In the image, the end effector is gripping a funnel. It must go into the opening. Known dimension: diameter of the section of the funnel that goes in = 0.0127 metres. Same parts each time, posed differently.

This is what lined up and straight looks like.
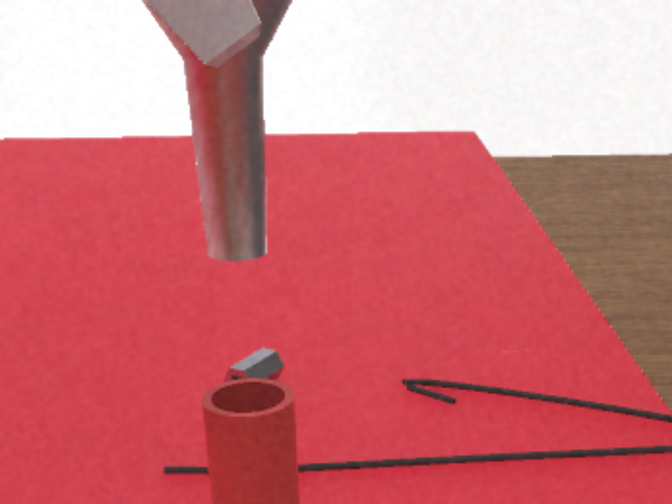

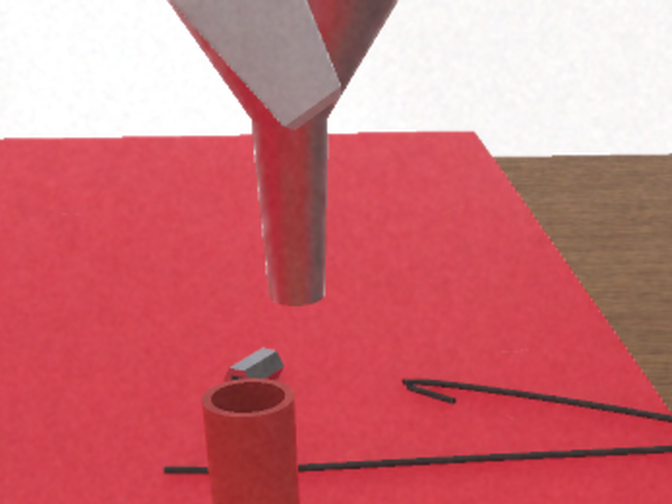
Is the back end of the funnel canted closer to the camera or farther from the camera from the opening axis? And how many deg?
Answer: Closer, 5°

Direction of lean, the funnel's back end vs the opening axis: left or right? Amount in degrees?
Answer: 0°
